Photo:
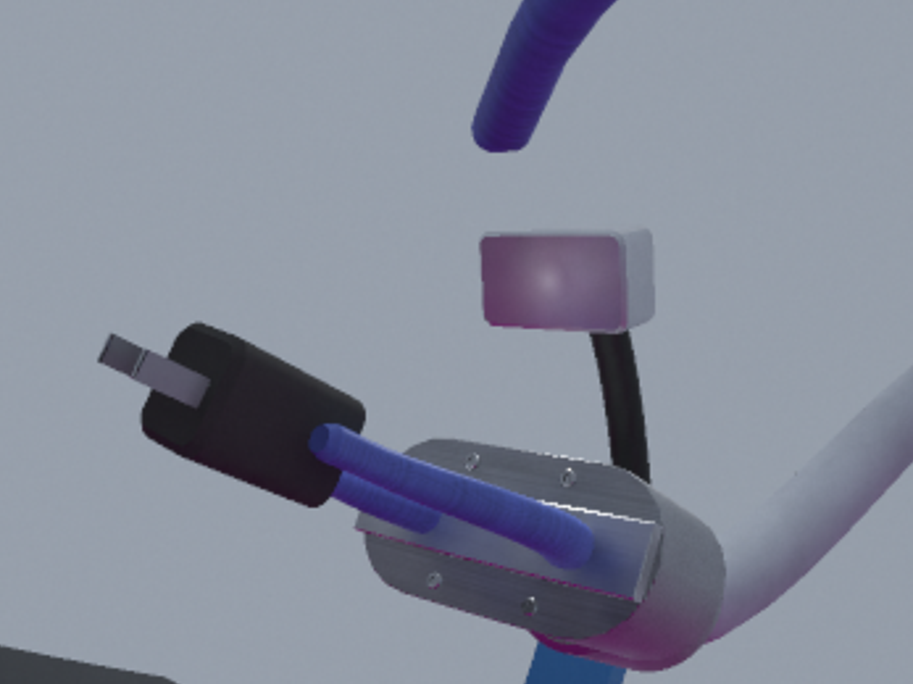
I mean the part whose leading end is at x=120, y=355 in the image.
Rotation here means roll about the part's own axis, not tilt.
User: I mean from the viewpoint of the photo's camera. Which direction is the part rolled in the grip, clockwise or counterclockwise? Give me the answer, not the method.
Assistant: Clockwise
